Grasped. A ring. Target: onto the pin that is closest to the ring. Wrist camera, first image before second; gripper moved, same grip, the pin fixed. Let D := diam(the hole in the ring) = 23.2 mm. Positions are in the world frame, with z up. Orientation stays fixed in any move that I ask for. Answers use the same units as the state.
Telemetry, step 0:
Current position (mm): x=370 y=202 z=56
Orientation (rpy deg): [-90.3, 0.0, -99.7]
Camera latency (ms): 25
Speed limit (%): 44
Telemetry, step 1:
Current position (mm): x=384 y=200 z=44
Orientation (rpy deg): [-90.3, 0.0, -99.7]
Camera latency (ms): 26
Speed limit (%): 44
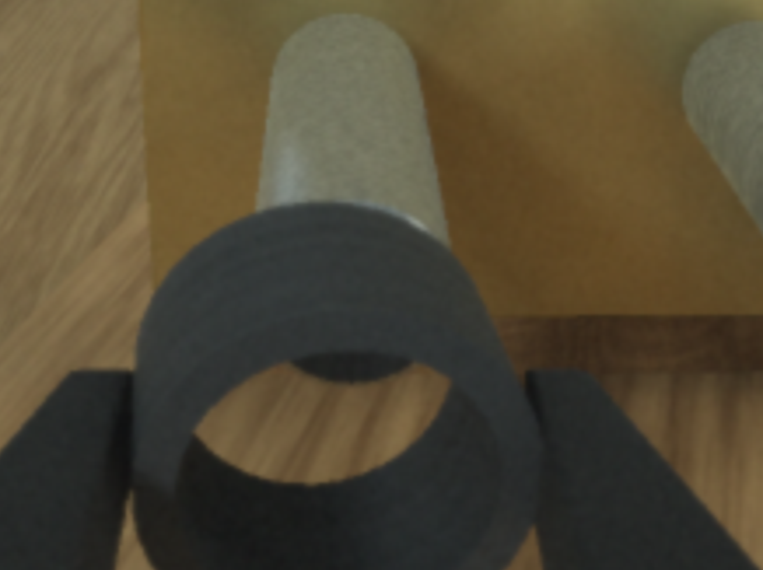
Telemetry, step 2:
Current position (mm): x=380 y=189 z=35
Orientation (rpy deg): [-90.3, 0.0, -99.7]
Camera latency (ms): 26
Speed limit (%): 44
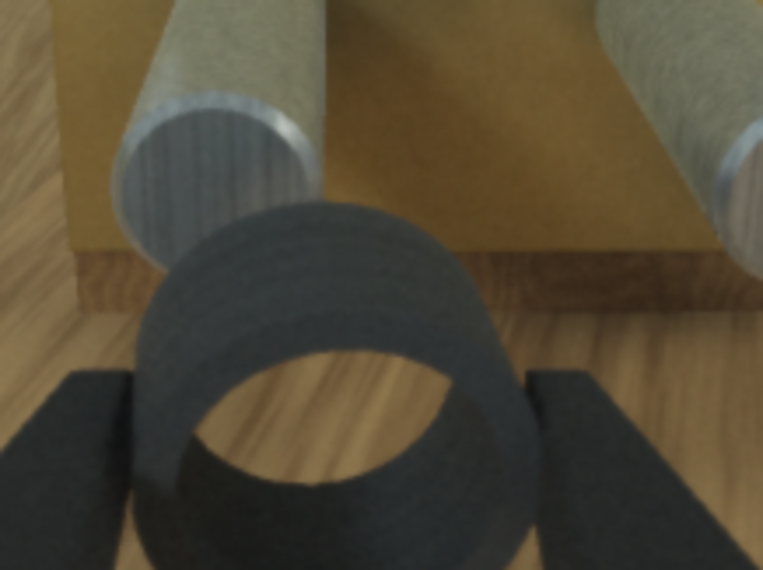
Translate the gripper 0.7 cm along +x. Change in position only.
x=7 y=0 z=0
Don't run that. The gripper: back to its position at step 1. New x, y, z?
x=384 y=200 z=44
